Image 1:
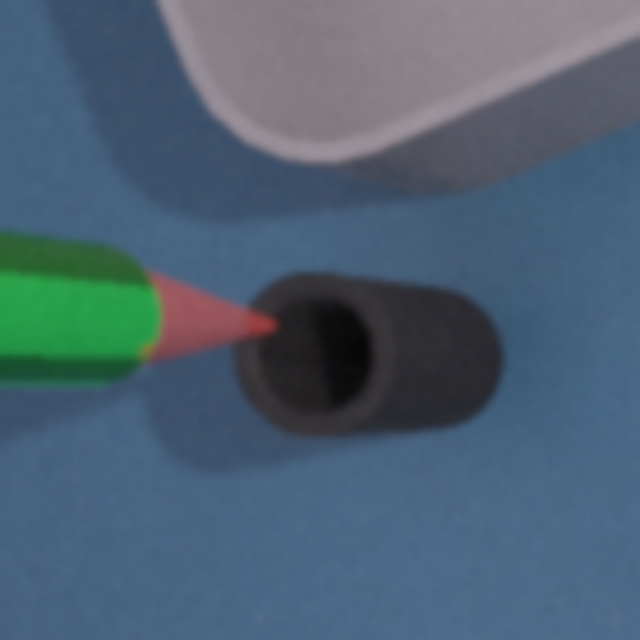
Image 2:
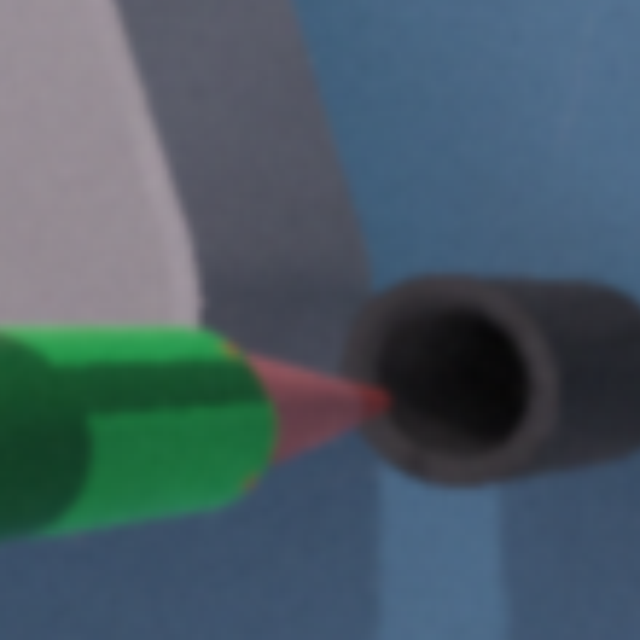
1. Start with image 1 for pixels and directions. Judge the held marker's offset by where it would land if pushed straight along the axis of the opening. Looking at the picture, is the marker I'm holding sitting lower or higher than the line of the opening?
higher
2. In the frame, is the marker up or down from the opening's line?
It's up from the line in the frame.
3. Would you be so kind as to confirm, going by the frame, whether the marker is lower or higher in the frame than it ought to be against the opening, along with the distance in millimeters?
Higher, 3.5 mm
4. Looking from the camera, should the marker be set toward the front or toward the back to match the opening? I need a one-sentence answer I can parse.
It should be set toward the front.
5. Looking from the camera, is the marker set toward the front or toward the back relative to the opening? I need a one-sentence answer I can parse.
It is set toward the back.
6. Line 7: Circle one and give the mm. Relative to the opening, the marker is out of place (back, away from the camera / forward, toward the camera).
Back, away from the camera, 2.6 mm
